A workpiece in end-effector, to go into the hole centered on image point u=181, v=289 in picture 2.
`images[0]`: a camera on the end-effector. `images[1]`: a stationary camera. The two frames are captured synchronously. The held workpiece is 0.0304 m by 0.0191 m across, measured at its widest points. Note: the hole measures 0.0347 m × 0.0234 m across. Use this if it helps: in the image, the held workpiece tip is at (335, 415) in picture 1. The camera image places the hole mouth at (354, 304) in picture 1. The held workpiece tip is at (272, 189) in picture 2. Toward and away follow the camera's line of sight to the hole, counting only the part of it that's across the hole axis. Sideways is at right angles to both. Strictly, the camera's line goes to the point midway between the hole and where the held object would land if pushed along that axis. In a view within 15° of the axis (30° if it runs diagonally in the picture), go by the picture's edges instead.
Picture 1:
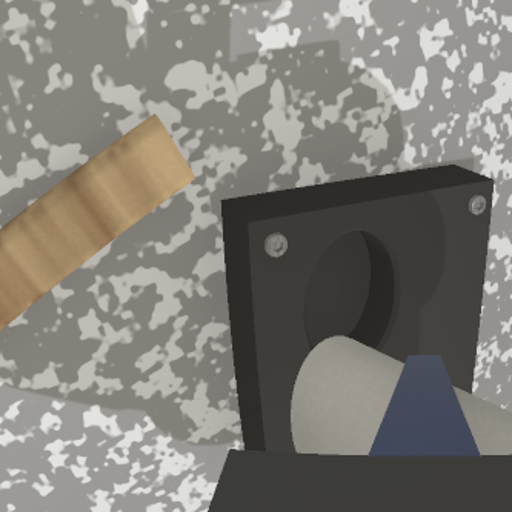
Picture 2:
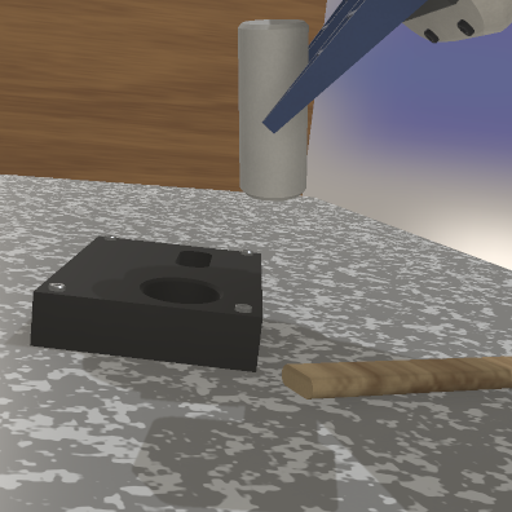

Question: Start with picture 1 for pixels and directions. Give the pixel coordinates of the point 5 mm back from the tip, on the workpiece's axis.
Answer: (354, 426)

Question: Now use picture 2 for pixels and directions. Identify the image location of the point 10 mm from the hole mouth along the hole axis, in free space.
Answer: (185, 257)

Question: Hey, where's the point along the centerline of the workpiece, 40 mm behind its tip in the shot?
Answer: (272, 47)

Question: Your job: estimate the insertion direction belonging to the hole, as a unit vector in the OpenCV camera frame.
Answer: [-0.09, 0.97, 0.23]

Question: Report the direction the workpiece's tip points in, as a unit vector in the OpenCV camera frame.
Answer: [0.04, 0.94, 0.34]

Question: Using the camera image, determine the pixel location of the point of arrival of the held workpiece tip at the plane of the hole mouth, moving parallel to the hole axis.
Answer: (259, 298)

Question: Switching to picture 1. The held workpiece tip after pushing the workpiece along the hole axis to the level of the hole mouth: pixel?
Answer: (257, 330)

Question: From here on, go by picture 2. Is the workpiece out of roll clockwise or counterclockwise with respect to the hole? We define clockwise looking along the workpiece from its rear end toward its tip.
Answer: counterclockwise

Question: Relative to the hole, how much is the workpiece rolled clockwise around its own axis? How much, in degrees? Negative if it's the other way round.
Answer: -4

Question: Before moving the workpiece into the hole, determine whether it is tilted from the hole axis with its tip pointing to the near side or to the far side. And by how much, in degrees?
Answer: far side, 7°

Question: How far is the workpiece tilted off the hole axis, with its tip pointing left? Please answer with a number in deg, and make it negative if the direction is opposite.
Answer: -7

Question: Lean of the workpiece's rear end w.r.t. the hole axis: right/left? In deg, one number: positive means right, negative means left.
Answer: -7

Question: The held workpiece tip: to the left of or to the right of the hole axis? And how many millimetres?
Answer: right, 23.5 mm

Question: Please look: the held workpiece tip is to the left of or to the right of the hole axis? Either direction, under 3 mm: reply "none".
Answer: right

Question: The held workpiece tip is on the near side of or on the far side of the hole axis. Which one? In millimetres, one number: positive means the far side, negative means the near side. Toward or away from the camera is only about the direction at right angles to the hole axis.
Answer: -0.2

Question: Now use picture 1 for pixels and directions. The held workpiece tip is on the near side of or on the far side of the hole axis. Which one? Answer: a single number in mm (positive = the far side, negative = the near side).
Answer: -14.7

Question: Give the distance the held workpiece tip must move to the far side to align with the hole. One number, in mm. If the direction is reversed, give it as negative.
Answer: +14.7
